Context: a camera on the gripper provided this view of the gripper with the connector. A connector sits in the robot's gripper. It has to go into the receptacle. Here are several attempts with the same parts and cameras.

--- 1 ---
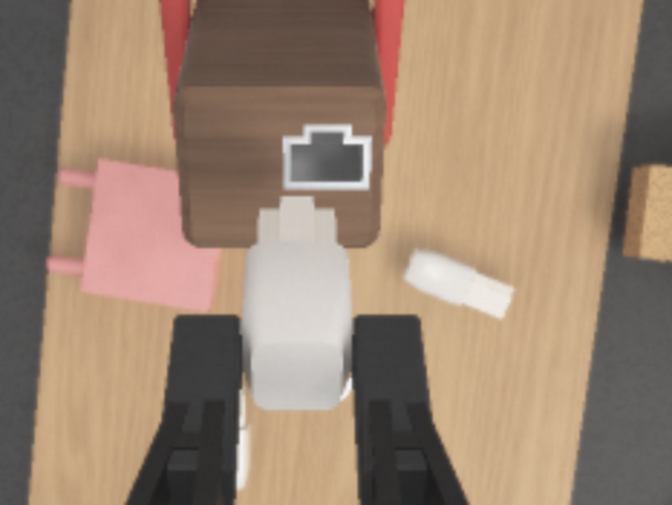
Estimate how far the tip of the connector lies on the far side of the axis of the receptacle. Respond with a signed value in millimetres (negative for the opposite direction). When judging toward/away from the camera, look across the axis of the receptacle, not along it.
+3.4
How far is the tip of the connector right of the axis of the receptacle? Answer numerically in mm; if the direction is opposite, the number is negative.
-5.0
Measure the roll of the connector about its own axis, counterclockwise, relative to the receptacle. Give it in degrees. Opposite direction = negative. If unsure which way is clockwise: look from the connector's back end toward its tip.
0.0
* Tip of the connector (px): (297, 227)
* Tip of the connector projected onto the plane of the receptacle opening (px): (297, 182)

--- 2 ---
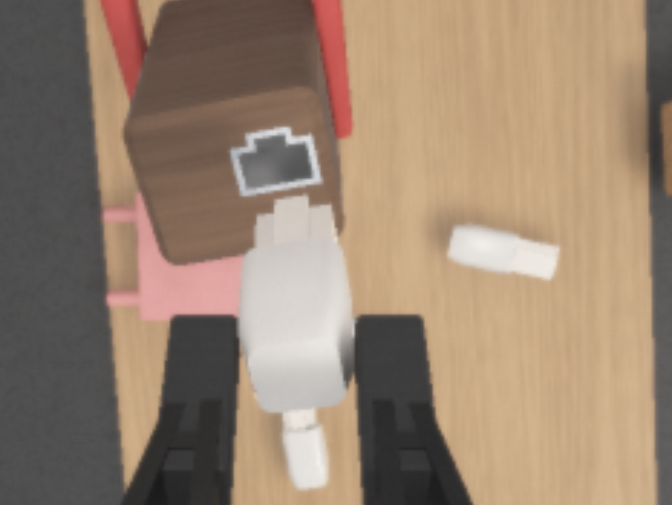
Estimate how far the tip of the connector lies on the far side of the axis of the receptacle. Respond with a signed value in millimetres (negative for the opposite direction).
-0.6
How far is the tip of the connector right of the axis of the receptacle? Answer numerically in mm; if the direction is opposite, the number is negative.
+3.7
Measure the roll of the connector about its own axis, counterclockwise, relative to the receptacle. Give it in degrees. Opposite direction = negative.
-1.3
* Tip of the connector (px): (297, 227)
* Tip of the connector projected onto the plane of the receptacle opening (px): (297, 163)
